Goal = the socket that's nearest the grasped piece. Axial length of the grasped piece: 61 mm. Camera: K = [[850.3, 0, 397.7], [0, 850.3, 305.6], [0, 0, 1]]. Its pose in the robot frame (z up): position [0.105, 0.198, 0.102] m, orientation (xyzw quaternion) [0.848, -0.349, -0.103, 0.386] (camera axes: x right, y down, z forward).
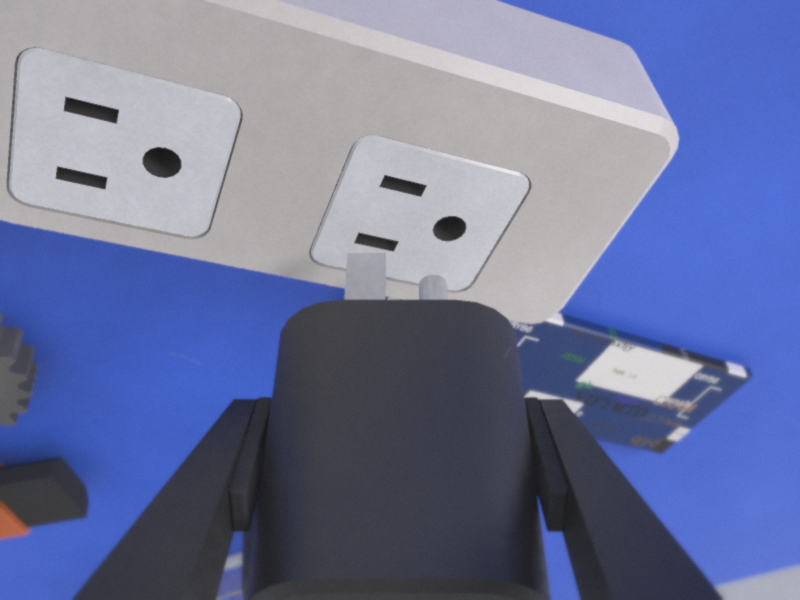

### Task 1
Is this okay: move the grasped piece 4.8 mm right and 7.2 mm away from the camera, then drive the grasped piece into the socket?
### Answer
Not yet. That move goes the wrong way. Swing the grasped piece's rear end 5° right, pivoting on its tip. Twist it 21° clockwise, as seen from its rear end. Move the grasped piece 4.8 mm right and 7.2 mm towards the camera. Then guide it straight in.

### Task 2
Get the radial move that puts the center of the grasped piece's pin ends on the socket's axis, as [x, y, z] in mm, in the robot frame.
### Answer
[8.1, 3.1, 0.0]

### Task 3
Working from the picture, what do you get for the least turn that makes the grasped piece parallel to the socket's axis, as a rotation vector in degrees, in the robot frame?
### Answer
[5, 3, 0]

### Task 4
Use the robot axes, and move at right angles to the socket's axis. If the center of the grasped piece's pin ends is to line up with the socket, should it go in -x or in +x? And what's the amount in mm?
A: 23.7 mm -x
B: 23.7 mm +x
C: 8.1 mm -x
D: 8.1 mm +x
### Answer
D

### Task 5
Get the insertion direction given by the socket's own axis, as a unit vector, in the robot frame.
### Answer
[0.00, 0.00, -1.00]

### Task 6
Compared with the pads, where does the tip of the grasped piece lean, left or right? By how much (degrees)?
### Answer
0°

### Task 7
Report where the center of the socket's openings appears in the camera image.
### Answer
(417, 221)

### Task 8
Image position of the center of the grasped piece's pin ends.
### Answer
(398, 282)

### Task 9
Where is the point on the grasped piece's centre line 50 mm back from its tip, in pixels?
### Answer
(398, 554)

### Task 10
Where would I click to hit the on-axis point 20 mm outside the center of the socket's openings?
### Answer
(432, 308)

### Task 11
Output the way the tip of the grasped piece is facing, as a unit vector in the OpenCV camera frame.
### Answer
[0.00, -0.71, 0.70]

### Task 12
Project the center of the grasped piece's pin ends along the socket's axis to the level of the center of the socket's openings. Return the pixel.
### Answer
(394, 256)
